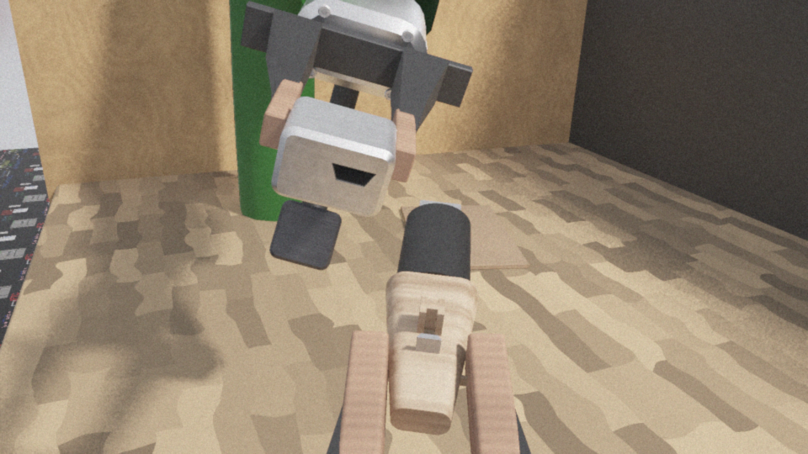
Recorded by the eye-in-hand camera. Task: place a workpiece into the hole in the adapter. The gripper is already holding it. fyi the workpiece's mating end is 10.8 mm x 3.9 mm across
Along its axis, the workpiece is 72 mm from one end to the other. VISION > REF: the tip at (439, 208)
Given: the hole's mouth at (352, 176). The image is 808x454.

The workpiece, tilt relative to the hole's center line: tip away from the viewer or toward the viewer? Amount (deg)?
1 deg away
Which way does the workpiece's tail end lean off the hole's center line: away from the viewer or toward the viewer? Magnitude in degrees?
1 deg toward
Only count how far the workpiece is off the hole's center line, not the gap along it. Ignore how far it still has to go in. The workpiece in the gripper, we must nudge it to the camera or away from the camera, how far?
To the camera, 6 mm.
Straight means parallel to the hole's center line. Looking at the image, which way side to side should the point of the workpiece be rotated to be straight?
Left
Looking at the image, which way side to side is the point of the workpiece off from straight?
Right
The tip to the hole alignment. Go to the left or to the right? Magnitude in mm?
24 mm left
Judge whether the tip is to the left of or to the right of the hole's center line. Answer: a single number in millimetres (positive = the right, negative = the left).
24
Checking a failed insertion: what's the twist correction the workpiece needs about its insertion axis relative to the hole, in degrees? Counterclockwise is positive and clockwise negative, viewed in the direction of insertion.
-12°
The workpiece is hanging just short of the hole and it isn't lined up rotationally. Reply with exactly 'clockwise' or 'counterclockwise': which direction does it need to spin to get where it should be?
clockwise
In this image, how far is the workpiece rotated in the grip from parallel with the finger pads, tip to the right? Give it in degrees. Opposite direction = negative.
4
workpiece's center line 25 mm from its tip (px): (435, 261)
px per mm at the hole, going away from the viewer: 3.3
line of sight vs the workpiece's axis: 30 deg
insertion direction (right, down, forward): [0.01, -0.54, 0.84]
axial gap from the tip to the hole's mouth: 5 mm
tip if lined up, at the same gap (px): (350, 185)
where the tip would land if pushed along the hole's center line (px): (439, 198)
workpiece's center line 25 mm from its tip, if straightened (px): (444, 264)
